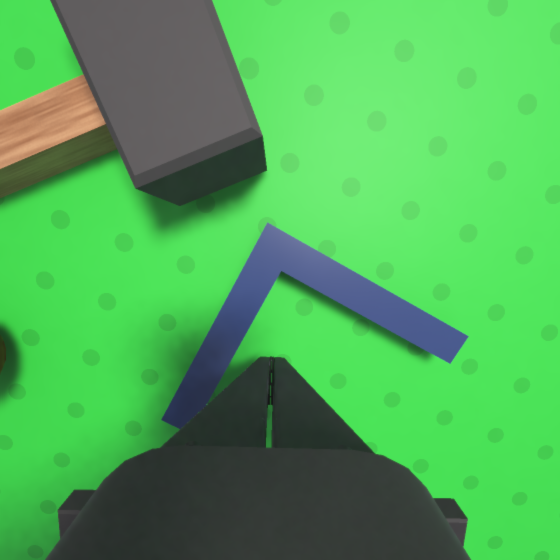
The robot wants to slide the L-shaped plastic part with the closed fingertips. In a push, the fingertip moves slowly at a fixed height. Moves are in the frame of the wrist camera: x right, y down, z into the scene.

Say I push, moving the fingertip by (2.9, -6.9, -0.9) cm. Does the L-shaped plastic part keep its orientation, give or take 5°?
Yes

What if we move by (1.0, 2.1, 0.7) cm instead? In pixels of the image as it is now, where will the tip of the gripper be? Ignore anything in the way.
(288, 393)

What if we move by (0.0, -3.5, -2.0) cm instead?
(270, 304)

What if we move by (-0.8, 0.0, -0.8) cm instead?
(256, 367)
